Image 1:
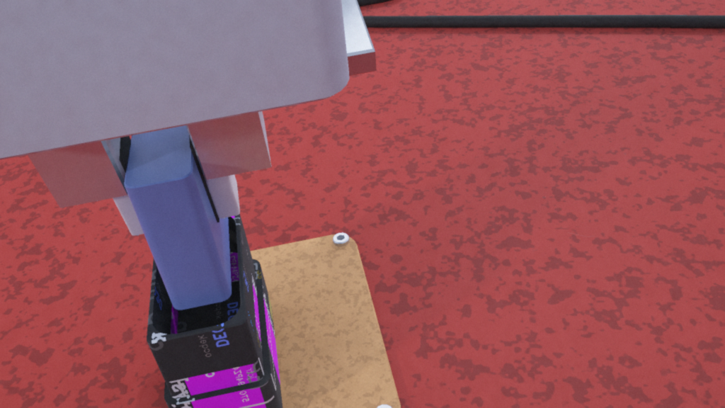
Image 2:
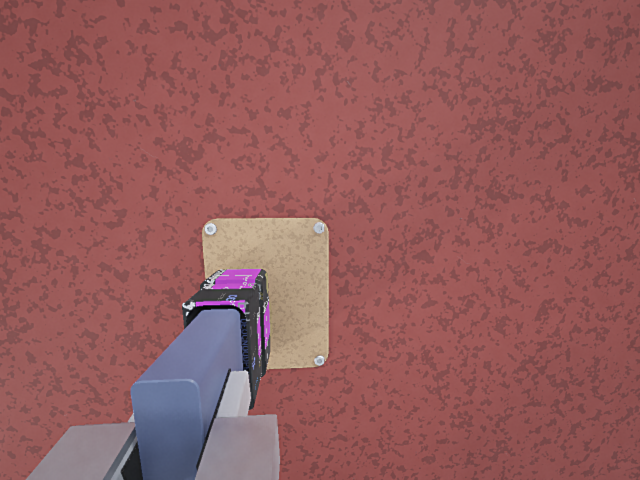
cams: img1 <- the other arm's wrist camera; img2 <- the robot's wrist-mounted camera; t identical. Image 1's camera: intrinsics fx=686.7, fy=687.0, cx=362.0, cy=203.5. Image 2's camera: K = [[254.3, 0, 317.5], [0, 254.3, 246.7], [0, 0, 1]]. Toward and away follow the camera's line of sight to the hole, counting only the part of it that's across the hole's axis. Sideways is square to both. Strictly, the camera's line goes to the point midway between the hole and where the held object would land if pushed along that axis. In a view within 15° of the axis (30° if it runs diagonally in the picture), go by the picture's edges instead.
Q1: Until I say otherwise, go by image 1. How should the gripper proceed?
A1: It's lined up and straight, so push it straight in.
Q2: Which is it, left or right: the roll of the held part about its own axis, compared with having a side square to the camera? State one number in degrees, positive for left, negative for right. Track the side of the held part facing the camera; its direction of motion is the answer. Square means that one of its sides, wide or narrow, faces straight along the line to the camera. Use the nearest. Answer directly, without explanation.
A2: 12
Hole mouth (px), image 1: (197, 268)
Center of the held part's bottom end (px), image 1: (202, 257)
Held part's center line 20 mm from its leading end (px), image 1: (183, 202)
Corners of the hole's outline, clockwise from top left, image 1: (159, 225), (235, 210), (241, 320), (150, 339)
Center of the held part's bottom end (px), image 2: (222, 355)
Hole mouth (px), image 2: (219, 359)
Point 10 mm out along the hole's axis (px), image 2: (210, 375)
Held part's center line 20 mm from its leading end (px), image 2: (203, 391)
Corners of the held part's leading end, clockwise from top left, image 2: (198, 309), (239, 308), (244, 397), (206, 399)
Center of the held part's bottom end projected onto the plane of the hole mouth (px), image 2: (223, 353)
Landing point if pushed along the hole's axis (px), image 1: (203, 261)
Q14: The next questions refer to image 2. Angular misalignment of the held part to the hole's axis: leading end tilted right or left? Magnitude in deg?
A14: 0°
